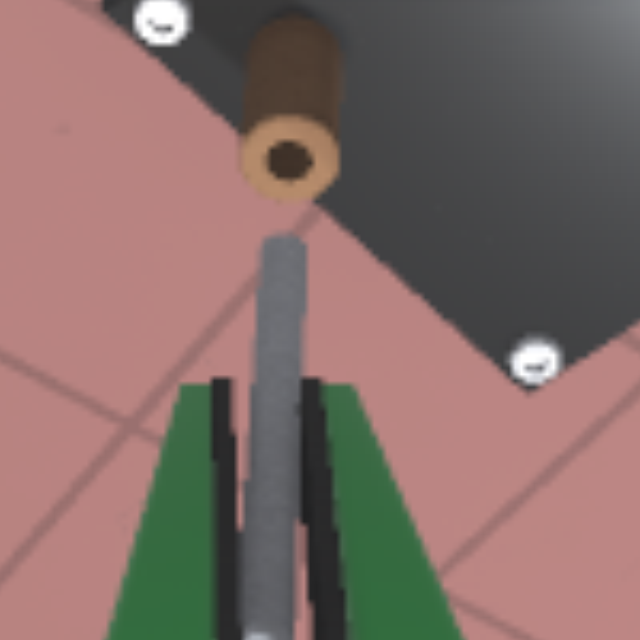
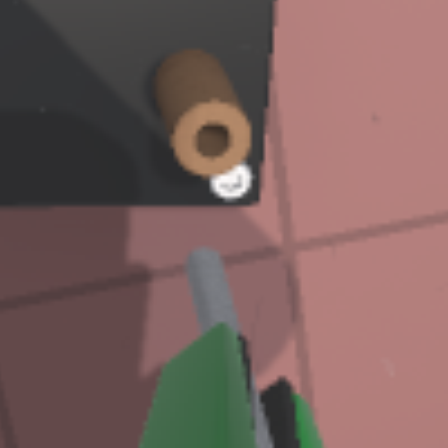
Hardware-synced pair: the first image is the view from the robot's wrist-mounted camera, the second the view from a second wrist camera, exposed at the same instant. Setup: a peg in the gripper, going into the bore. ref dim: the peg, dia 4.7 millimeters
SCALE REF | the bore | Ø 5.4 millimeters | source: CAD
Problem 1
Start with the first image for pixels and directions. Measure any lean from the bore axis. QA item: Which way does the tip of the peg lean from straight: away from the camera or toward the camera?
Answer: The tip leans 2.2° away from the camera.

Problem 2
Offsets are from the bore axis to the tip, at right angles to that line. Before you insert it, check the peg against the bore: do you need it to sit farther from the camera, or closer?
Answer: Farther

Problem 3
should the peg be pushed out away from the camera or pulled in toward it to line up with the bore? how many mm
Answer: pushed out away from the camera, 7.5 mm
